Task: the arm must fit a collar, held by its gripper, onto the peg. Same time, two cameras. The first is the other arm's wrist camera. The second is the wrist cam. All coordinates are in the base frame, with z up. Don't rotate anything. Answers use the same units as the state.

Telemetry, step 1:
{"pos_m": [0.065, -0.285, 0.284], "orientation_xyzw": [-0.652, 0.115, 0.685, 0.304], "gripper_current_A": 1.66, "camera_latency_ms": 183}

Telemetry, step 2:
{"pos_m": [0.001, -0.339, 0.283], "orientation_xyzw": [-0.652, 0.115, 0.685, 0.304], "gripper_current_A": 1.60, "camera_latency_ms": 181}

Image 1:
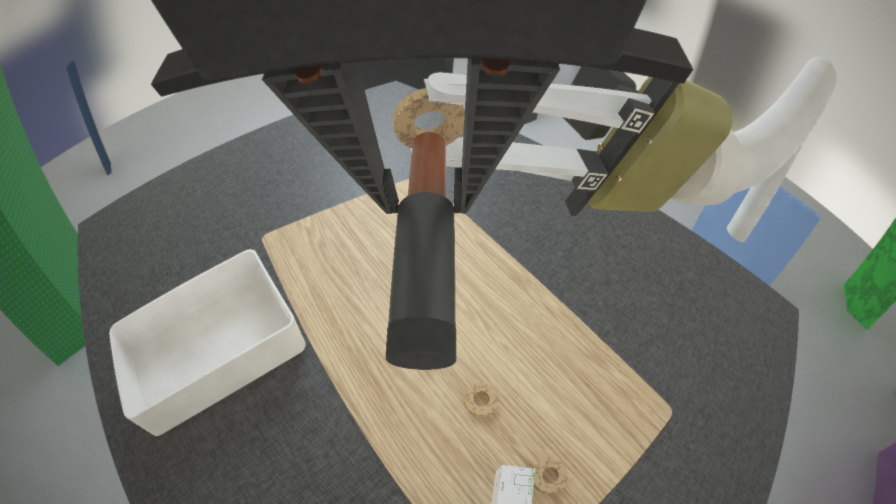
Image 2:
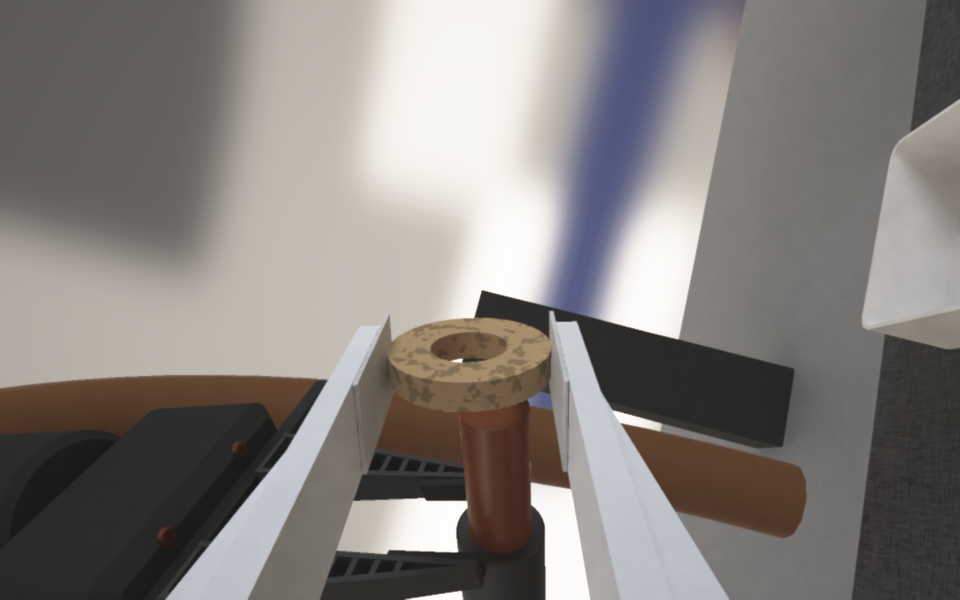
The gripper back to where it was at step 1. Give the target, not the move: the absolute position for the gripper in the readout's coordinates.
[0.065, -0.285, 0.284]
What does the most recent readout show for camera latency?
181 ms
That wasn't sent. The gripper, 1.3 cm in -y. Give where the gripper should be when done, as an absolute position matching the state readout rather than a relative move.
[0.001, -0.352, 0.283]
